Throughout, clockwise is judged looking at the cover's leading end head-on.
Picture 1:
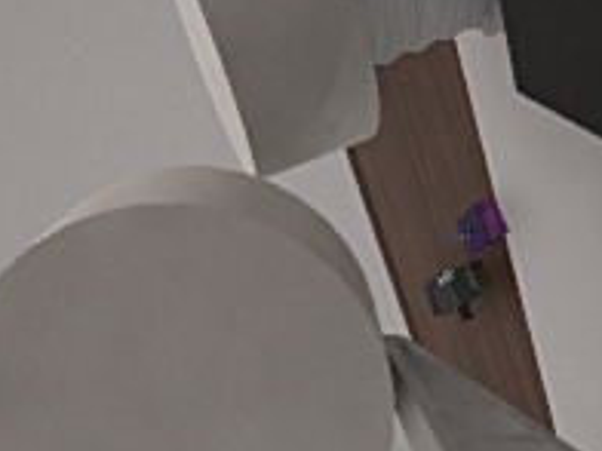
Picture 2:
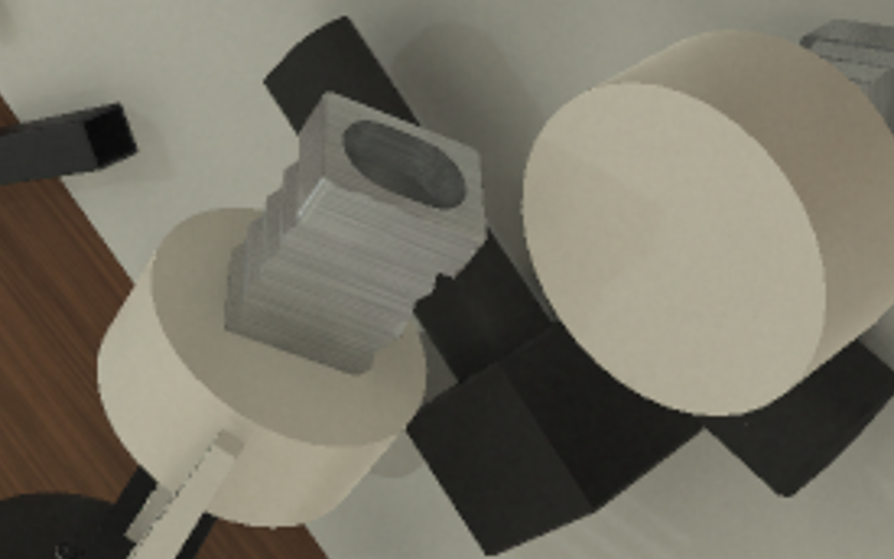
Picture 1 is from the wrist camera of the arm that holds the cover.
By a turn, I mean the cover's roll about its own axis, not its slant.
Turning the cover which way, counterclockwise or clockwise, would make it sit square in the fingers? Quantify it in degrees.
clockwise, 21°
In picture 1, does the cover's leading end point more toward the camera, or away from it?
away
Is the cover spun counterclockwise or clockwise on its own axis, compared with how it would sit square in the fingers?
counterclockwise
